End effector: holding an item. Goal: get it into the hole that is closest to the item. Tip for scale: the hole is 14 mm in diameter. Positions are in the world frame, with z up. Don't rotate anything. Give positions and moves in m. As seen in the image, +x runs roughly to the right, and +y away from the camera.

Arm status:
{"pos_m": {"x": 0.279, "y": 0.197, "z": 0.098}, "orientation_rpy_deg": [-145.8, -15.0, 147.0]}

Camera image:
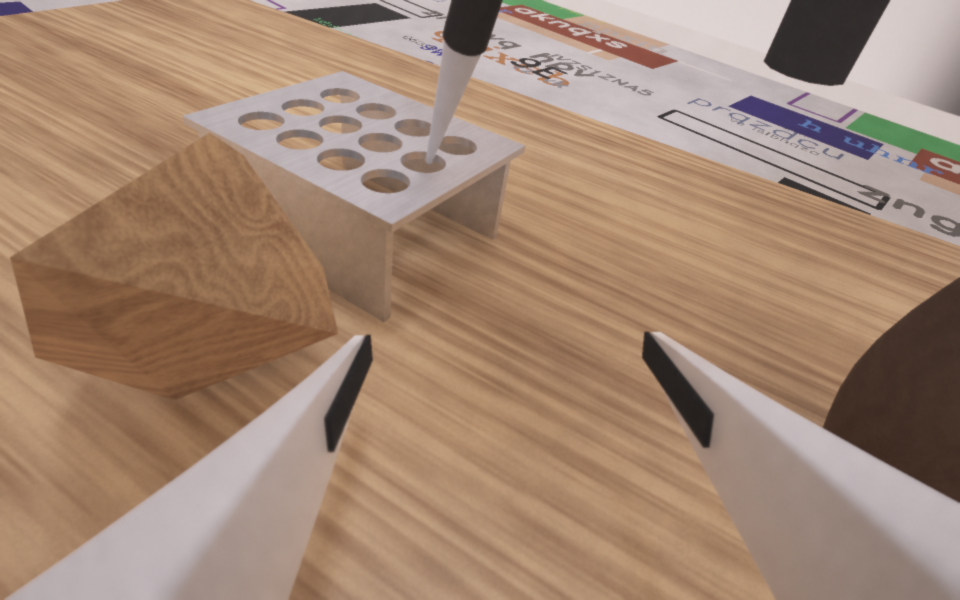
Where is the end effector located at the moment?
{"x": 0.279, "y": 0.197, "z": 0.098}
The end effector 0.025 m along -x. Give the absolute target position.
{"x": 0.254, "y": 0.197, "z": 0.098}
